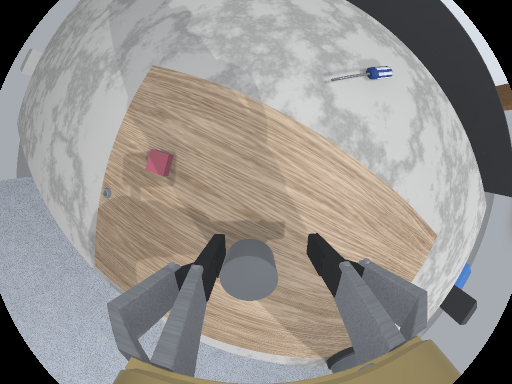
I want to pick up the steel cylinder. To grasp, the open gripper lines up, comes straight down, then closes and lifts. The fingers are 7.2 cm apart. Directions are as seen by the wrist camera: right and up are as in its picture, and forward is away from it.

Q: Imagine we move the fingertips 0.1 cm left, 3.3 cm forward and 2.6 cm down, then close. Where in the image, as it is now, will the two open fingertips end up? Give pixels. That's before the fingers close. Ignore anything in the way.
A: (230, 257) and (296, 257)

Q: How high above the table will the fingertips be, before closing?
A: 1.0 cm

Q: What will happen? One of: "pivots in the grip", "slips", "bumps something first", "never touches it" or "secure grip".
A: bumps something first

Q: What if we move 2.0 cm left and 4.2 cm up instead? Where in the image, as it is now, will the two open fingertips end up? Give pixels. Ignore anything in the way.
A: (202, 195) and (286, 196)

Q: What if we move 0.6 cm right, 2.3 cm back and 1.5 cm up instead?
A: (227, 235) and (323, 233)
